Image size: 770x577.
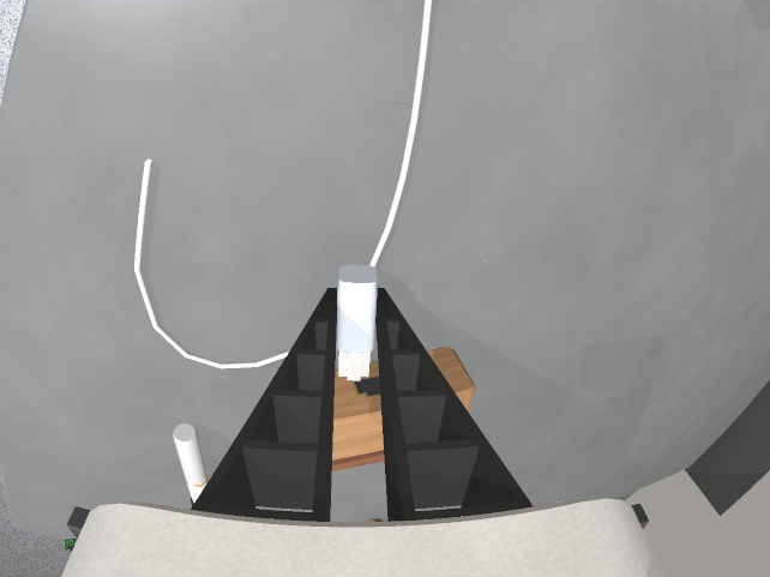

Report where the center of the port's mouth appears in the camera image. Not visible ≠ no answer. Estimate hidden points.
(370, 384)
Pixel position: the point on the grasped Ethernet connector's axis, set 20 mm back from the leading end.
(355, 332)
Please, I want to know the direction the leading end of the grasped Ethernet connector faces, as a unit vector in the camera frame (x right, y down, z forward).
[-0.02, 0.94, 0.33]
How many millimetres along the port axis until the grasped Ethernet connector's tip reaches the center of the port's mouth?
11.1 mm
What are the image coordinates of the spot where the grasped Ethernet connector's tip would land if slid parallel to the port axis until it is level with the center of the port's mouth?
(352, 388)
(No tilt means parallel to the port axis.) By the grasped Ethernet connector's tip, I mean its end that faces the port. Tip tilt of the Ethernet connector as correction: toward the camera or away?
As correction, the tip should be tilted 7.6° away from the camera.
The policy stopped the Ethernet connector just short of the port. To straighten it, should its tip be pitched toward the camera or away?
Its tip should be pitched away from the camera.
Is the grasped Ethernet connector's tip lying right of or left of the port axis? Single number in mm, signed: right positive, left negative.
-7.1
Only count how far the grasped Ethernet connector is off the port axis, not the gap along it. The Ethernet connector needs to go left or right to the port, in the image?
Right
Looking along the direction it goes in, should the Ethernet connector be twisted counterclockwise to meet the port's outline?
Yes.
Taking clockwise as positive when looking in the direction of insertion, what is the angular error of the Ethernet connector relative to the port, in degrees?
14.5°
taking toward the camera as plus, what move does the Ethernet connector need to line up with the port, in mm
-2.8 mm
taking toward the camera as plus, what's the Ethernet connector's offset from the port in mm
+2.8 mm
